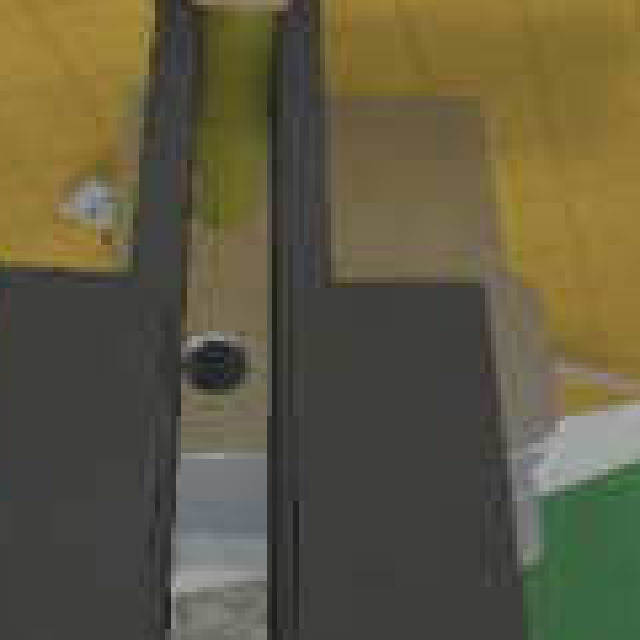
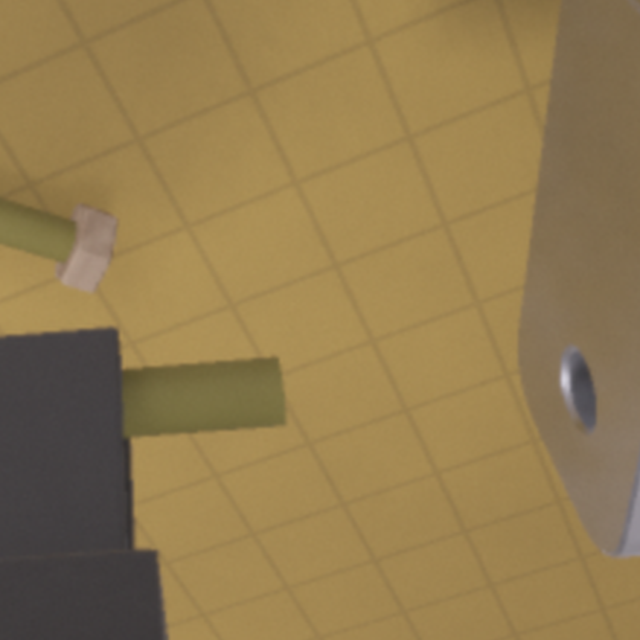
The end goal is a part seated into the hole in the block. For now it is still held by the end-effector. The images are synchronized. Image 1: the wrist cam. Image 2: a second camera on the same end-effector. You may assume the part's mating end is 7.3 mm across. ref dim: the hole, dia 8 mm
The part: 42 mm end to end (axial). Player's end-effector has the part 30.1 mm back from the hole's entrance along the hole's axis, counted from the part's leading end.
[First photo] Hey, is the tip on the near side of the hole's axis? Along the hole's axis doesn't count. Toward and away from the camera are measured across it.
no

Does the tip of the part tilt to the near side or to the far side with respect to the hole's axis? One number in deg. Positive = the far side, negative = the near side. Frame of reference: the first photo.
-1

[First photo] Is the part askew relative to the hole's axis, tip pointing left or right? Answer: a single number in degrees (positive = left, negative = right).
-1

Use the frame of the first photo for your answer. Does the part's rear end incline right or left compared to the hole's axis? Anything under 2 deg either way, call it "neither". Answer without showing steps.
neither
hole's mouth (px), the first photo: (215, 364)
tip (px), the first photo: (227, 206)
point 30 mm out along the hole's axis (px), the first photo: (225, 232)
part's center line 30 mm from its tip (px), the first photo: (238, 13)
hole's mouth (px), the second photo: (578, 389)
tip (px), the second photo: (281, 391)
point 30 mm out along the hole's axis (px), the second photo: (287, 414)
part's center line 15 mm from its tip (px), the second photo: (141, 401)
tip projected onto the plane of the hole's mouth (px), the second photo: (565, 366)
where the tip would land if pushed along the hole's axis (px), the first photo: (217, 341)
